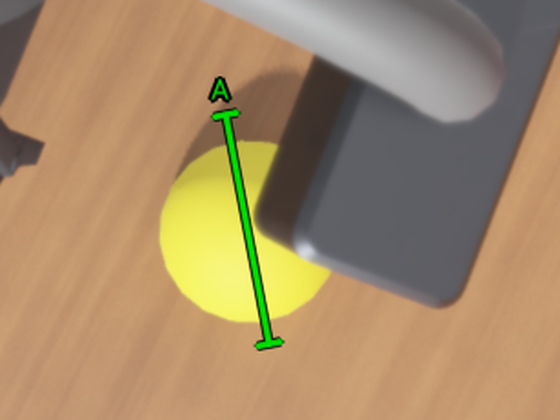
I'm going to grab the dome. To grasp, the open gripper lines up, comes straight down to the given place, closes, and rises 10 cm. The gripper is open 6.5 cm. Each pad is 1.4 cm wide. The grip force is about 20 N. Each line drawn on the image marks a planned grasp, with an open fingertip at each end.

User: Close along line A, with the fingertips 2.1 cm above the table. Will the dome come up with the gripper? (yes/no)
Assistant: no
